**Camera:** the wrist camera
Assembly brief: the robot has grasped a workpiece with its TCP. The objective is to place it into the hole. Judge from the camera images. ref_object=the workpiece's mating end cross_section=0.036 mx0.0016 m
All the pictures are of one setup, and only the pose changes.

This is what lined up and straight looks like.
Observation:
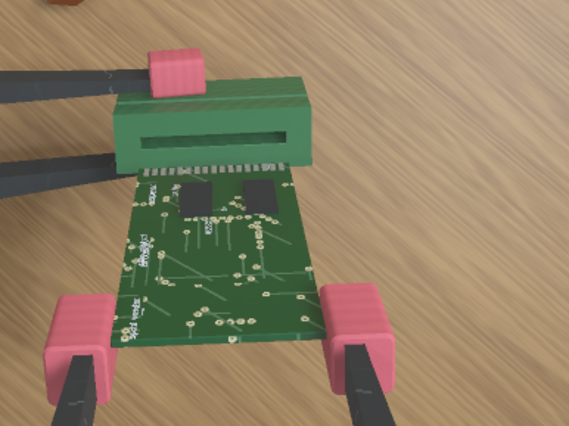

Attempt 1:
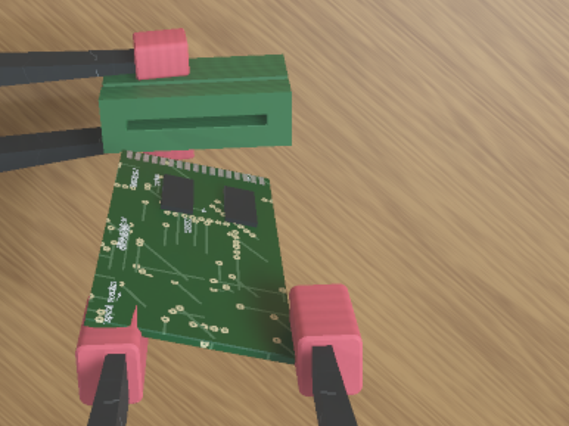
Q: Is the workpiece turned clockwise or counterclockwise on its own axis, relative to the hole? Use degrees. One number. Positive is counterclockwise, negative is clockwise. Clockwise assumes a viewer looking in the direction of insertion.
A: -15

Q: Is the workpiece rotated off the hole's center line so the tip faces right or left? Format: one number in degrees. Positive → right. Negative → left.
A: 1

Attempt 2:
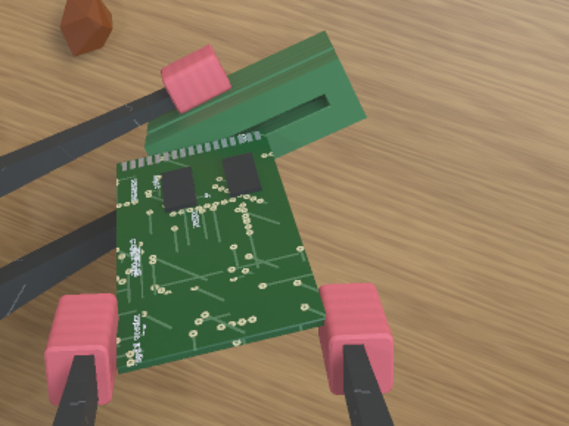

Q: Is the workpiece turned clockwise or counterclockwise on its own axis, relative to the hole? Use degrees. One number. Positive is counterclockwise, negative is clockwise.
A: -14

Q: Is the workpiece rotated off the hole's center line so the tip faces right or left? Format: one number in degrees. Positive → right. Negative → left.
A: -5

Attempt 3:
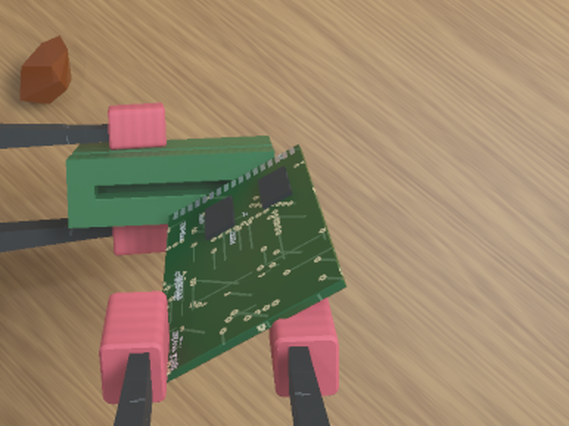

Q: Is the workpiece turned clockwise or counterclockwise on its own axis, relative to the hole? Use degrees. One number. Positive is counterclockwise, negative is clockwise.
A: 28

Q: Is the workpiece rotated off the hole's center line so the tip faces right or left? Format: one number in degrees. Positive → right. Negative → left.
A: -1

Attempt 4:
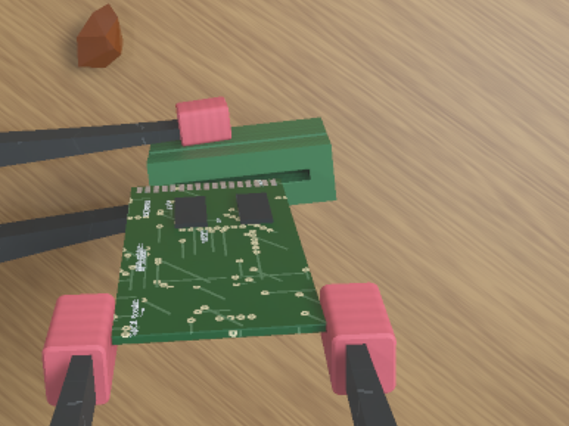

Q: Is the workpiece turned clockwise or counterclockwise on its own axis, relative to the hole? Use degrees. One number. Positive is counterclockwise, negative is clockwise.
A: -4

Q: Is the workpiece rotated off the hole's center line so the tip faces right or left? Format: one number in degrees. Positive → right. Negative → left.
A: -3

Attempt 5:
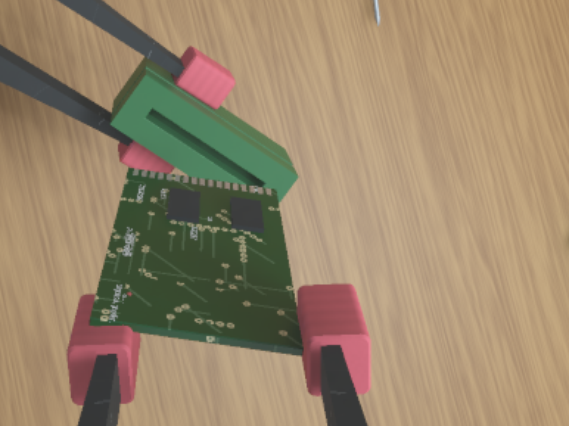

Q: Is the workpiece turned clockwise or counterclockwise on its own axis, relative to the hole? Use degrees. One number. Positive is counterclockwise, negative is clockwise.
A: 27

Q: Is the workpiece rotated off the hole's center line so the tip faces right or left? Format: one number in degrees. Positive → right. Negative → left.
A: 5

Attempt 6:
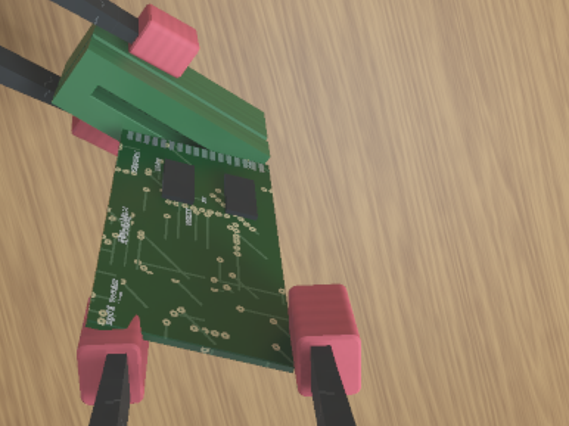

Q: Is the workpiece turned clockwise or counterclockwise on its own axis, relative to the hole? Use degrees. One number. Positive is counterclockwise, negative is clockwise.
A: 18

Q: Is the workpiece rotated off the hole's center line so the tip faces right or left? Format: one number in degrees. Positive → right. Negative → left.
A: 0

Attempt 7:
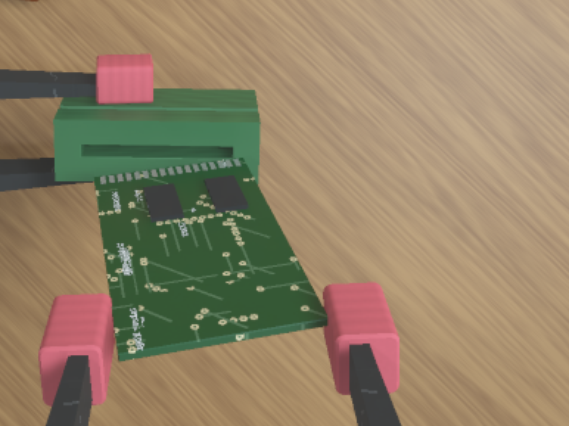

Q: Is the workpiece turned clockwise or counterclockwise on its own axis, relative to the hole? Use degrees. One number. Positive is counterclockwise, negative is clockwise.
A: 4

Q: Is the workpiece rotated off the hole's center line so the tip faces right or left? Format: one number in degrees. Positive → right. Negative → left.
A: -11
